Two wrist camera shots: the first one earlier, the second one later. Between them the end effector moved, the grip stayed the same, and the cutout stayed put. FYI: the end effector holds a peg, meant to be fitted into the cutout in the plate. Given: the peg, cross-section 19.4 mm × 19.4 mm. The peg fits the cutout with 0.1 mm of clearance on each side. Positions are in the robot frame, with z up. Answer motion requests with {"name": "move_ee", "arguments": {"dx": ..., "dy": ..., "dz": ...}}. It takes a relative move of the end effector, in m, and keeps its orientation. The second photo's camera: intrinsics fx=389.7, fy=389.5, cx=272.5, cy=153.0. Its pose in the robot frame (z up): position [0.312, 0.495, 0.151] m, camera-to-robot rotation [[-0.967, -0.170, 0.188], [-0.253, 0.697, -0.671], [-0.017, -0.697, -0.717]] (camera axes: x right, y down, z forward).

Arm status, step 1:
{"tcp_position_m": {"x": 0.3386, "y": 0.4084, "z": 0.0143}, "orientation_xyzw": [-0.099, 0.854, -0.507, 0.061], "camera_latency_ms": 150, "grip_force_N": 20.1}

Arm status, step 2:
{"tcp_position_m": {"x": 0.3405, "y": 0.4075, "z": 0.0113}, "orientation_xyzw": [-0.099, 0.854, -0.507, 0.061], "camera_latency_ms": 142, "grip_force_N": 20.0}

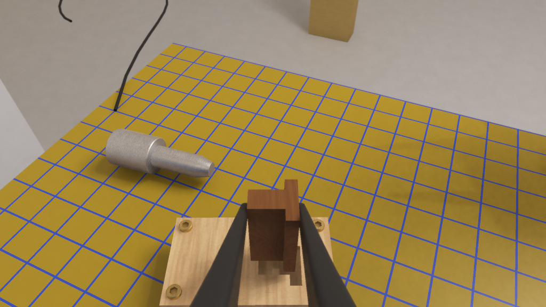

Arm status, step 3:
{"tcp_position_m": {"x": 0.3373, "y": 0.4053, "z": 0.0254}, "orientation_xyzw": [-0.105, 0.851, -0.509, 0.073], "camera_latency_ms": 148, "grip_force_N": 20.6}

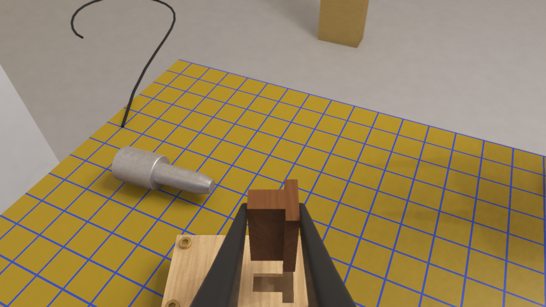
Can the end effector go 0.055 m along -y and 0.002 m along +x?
{"name": "move_ee", "arguments": {"dx": 0.0020, "dy": -0.0550, "dz": 0.0000}}
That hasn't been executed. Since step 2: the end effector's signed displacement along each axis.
{"x": -0.0032, "y": -0.0022, "z": 0.0141}
